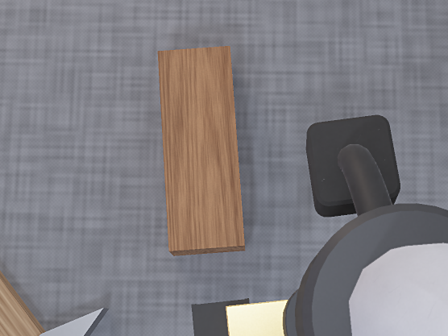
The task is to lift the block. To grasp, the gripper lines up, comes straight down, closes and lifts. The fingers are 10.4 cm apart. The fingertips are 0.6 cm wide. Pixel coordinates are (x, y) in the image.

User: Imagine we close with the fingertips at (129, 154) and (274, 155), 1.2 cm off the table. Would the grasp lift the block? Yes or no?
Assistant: Yes
